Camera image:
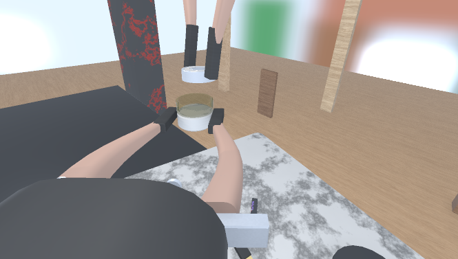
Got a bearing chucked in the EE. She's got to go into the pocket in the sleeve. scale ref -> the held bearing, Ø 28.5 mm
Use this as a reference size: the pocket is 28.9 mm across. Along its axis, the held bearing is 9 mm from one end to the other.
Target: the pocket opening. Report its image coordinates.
(194, 99)
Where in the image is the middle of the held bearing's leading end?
(199, 79)
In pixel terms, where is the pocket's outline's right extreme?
(211, 98)
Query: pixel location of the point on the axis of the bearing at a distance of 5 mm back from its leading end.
(199, 73)
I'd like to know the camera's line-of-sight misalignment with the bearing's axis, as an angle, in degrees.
77°
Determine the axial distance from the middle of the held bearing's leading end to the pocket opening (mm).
17.0 mm
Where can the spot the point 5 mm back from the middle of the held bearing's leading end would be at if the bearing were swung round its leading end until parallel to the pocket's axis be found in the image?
(199, 73)
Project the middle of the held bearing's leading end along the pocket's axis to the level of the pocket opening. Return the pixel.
(200, 97)
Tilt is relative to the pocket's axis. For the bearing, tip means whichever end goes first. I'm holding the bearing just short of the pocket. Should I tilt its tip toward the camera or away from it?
Away from the camera.
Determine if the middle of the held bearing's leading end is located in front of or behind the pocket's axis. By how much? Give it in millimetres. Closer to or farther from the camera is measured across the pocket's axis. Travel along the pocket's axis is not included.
Can't tell exactly from this view: somewhere between 4.0 mm in front and 6.0 mm behind. A closer look or another angle would help.
